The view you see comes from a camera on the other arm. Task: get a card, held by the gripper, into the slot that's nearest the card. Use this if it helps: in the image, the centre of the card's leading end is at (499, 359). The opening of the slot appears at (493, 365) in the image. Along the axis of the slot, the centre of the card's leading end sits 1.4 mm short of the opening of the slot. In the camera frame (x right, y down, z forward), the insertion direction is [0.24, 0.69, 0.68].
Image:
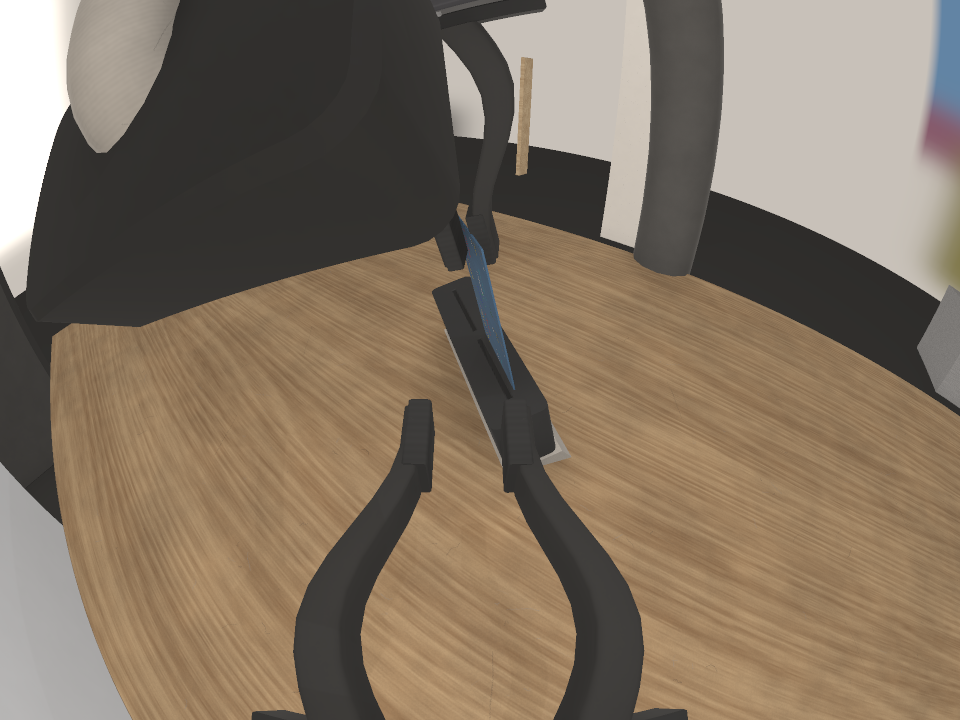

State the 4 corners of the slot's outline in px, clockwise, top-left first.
(477, 339), (480, 337), (512, 397), (507, 398)

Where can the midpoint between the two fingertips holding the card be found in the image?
(473, 256)

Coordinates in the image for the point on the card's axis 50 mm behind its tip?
(481, 289)

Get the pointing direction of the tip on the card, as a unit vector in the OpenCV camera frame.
[0.21, 0.71, 0.67]

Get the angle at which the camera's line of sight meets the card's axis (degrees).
47°

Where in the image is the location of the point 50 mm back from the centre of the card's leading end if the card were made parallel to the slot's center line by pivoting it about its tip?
(478, 290)

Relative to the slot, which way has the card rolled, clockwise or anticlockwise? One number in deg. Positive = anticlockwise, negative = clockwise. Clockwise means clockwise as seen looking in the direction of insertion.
-2

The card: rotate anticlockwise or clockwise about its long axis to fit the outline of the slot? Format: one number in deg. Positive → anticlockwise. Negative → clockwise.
2

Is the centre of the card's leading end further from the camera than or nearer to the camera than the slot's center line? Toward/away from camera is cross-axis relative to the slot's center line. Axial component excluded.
Further

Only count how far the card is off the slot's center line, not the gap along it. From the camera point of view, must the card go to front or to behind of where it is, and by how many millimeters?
To front, 2.4 mm

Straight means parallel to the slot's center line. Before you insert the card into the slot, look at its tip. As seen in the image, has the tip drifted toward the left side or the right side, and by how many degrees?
The left side, 2 degrees

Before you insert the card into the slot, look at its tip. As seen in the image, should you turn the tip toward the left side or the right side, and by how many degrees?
The right side, 2 degrees

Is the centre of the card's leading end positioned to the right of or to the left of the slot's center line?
Right

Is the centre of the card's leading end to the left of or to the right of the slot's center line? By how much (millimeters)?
Right, 4.5 mm

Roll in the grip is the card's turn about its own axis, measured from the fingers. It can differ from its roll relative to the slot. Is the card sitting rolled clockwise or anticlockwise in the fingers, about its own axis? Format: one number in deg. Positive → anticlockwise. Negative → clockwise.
21
